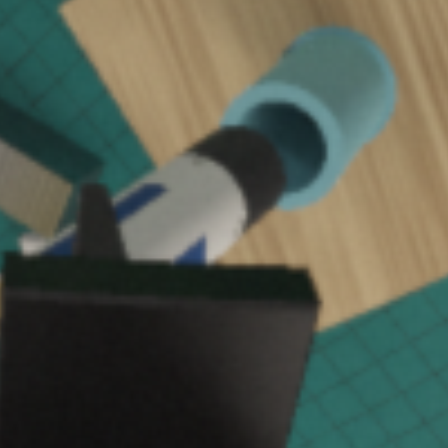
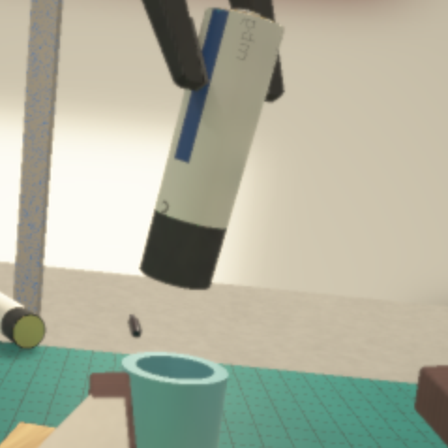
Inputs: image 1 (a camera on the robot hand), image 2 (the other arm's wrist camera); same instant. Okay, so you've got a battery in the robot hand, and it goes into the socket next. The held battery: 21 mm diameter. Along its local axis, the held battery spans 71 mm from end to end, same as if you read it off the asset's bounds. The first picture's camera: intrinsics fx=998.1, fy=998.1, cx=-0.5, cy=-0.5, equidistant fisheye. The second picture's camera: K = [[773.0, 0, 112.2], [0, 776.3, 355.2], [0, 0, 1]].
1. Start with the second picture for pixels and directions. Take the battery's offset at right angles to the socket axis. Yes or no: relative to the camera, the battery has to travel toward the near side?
No
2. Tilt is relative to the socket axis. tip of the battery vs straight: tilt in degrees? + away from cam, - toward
+3°
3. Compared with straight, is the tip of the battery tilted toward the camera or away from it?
The tip is tilted 3° away from the camera.
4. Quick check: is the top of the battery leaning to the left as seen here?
No.
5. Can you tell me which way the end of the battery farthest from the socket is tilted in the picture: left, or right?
Right
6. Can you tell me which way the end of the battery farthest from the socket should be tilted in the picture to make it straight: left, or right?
Left
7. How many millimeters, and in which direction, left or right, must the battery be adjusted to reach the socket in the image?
3.2 mm, right
